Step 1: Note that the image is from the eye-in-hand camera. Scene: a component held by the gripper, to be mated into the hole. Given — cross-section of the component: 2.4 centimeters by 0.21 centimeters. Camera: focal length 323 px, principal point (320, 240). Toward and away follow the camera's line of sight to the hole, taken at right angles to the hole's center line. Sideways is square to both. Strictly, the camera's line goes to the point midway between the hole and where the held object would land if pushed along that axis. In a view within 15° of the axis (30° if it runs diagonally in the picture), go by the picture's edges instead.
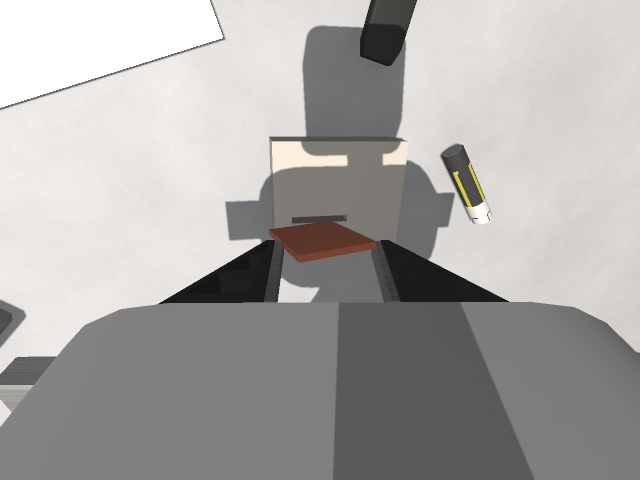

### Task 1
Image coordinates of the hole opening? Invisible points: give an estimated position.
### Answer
(320, 219)

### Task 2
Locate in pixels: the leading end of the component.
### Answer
(301, 227)

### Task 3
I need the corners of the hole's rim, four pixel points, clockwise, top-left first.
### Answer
(291, 217), (347, 215), (347, 221), (292, 223)

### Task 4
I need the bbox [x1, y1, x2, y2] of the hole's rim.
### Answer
[291, 215, 347, 223]

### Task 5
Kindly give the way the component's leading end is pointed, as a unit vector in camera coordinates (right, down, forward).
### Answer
[-0.39, -0.25, 0.89]

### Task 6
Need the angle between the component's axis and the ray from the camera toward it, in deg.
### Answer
24

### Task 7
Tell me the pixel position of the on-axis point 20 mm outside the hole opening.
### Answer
(330, 237)

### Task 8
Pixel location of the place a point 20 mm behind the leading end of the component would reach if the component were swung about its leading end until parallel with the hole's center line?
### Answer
(310, 251)

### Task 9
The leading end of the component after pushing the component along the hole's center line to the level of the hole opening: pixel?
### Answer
(293, 208)

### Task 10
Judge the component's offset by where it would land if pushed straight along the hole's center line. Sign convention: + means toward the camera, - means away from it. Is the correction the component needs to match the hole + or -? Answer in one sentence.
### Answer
The correction is -.

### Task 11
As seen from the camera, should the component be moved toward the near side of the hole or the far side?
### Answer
far

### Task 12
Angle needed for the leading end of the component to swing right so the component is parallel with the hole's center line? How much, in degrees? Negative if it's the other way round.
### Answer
+14

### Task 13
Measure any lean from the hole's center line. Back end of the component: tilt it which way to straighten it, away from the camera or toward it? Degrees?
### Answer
Away from the camera, 3°

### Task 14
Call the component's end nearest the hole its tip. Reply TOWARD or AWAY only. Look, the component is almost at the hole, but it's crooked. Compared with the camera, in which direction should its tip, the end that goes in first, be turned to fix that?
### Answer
TOWARD
